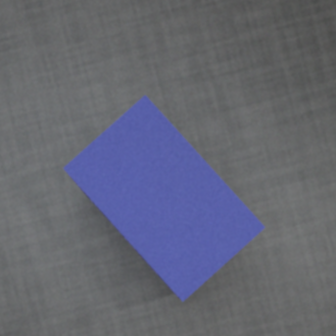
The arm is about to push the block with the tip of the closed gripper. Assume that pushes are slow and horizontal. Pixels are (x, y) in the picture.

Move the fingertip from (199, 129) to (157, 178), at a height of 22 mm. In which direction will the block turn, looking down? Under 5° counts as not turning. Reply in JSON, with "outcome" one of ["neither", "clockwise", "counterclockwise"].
{"outcome": "counterclockwise"}
